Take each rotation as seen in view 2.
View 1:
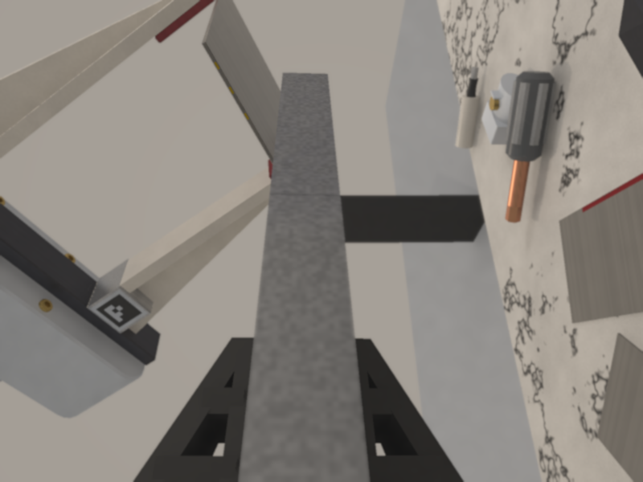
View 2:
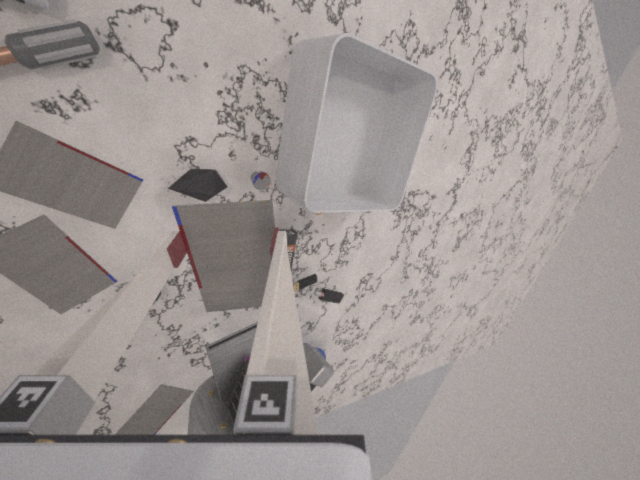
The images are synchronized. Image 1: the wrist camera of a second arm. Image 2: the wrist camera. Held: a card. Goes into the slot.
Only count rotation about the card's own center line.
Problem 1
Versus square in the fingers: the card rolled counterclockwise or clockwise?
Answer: Counterclockwise
